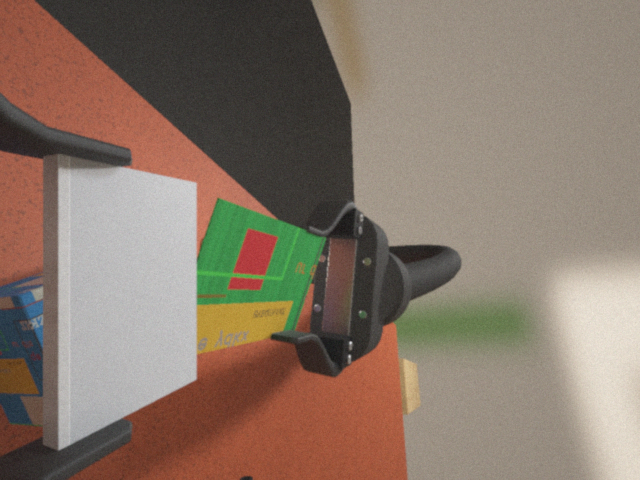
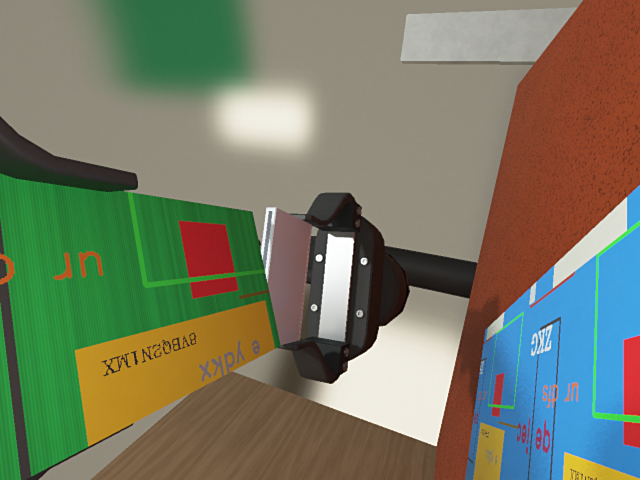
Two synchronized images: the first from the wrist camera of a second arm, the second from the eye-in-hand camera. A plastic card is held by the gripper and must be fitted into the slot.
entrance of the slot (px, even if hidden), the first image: (190, 280)
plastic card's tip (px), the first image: (190, 279)
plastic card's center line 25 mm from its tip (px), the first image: (239, 281)
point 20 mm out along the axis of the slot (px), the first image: (232, 274)
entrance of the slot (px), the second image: (262, 276)
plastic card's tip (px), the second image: (265, 277)
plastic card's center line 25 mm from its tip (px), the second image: (223, 283)
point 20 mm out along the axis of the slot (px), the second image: (232, 273)
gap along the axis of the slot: 3.6 mm
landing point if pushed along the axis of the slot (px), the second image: (270, 277)
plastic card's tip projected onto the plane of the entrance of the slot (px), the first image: (181, 280)

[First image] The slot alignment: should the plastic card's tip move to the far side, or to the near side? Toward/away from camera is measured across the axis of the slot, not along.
near side

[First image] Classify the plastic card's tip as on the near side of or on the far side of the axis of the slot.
far side

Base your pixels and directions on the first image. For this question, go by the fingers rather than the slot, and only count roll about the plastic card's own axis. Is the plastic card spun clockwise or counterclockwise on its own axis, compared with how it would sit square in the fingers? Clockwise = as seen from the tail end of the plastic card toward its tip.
counterclockwise

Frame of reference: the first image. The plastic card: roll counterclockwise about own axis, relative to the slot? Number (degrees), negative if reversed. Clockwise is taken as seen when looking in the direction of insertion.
+17

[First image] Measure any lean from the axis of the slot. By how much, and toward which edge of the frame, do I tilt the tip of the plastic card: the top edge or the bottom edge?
8° toward the bottom edge

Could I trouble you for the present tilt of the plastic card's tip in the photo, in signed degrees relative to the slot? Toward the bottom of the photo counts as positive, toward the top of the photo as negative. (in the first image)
-8°
